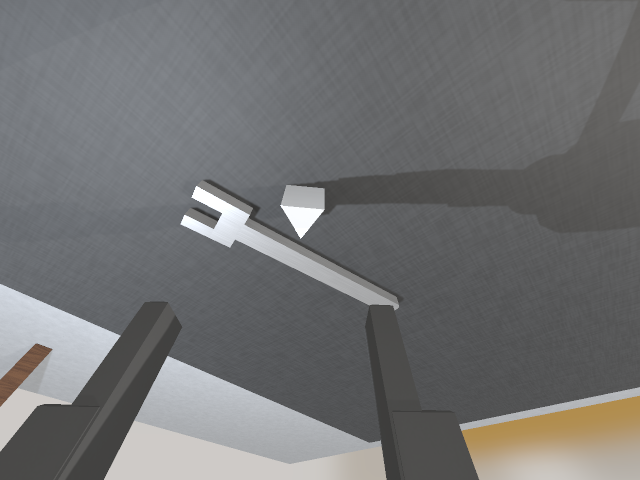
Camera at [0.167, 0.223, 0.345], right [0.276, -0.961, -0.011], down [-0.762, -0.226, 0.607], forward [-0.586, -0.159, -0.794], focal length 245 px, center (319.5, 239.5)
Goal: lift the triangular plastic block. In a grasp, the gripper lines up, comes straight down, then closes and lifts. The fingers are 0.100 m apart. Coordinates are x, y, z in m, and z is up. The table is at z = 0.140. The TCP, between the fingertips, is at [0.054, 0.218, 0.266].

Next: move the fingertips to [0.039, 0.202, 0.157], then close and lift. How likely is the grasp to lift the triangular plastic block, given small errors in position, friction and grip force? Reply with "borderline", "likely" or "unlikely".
borderline
